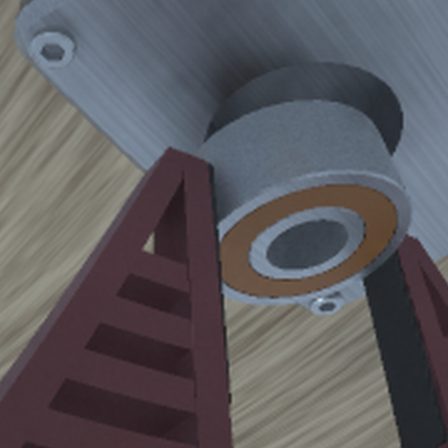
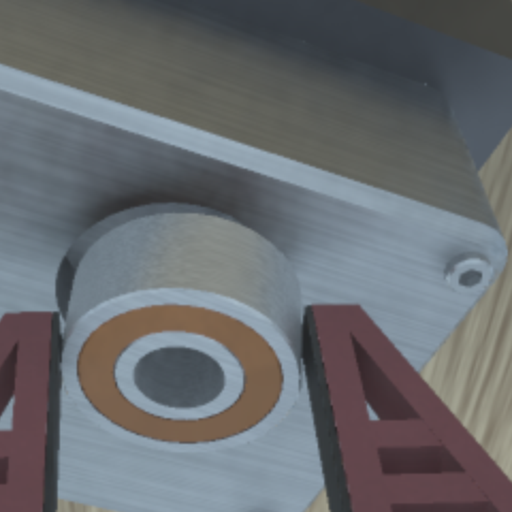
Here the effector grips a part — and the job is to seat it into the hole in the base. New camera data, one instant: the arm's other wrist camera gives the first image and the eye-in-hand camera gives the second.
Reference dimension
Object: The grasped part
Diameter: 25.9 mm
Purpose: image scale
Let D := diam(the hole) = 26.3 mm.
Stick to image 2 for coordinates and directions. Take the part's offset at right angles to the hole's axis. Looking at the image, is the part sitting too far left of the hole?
No

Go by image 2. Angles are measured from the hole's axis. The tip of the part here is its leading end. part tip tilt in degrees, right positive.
7

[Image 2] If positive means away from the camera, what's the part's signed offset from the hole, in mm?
-3 mm

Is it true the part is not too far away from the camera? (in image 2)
Yes
